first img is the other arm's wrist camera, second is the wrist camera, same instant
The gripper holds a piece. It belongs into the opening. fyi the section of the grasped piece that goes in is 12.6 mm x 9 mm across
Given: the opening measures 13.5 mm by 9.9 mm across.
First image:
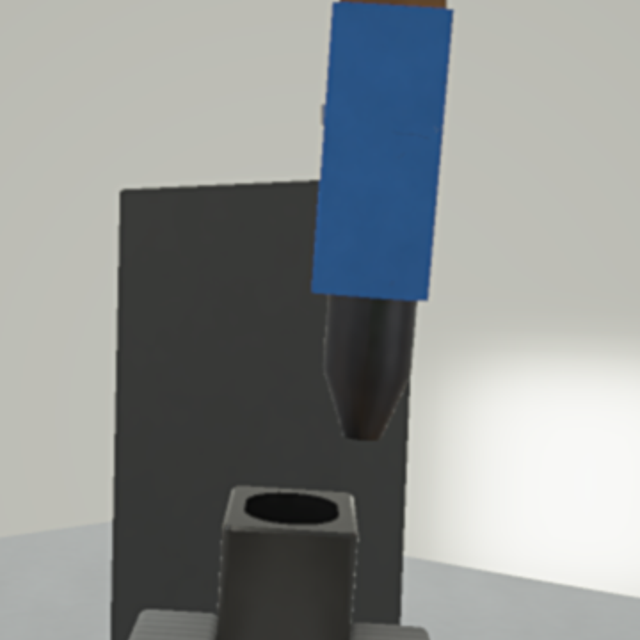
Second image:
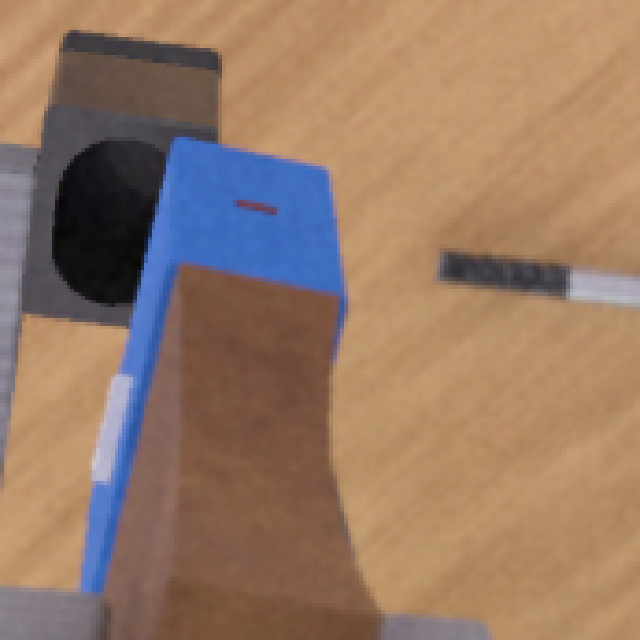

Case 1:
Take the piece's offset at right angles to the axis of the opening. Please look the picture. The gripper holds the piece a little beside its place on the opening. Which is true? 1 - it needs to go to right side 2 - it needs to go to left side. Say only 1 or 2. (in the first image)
2
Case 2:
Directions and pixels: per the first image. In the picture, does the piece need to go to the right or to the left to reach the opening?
It needs to go to the left.
